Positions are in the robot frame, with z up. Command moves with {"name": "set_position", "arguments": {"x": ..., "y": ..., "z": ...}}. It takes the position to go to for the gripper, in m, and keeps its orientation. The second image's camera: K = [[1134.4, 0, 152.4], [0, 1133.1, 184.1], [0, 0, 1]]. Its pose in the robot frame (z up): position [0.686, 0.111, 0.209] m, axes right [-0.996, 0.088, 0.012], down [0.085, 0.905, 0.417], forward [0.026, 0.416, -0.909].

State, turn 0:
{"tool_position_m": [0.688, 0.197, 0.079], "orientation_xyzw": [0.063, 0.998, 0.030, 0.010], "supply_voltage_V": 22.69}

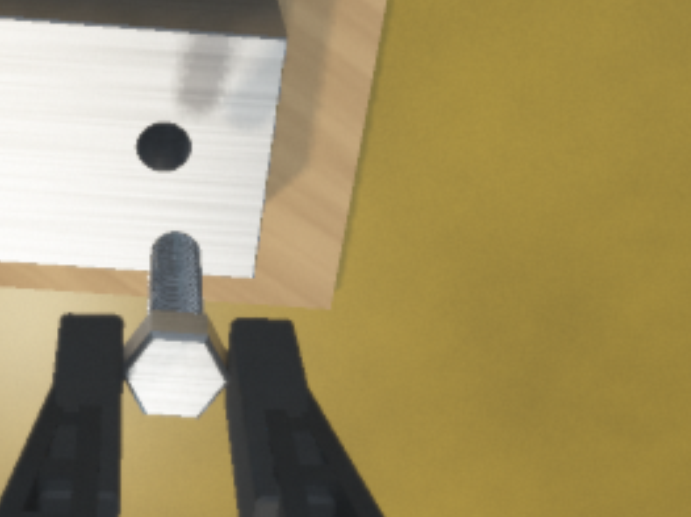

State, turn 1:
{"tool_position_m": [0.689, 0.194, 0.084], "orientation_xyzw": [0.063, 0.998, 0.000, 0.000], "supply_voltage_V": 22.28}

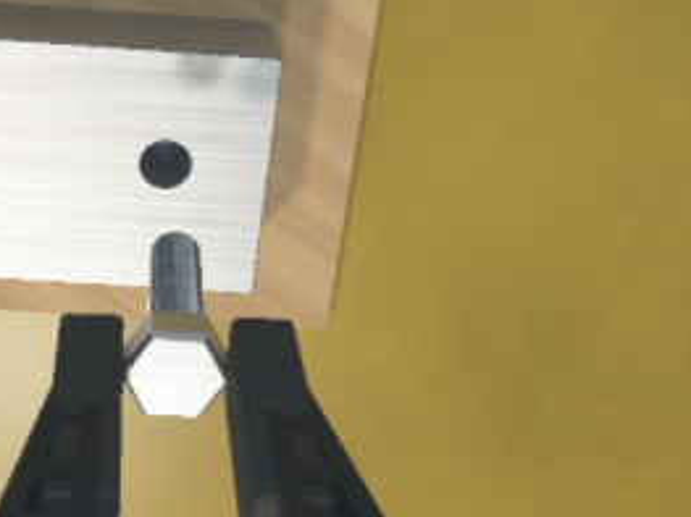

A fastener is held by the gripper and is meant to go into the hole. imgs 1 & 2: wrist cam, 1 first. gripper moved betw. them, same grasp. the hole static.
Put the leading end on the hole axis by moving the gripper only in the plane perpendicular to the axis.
{"name": "set_position", "arguments": {"x": 0.690, "y": 0.191, "z": 0.084}}

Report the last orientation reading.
[0.063, 0.998, 0.000, 0.000]
